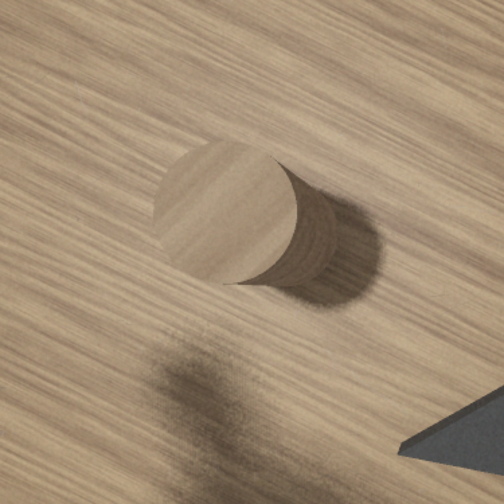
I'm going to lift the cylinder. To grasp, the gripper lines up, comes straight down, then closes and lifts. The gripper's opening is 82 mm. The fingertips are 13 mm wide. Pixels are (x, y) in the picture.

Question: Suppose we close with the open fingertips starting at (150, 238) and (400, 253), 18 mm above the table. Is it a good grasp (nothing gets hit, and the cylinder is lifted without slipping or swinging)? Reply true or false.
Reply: true
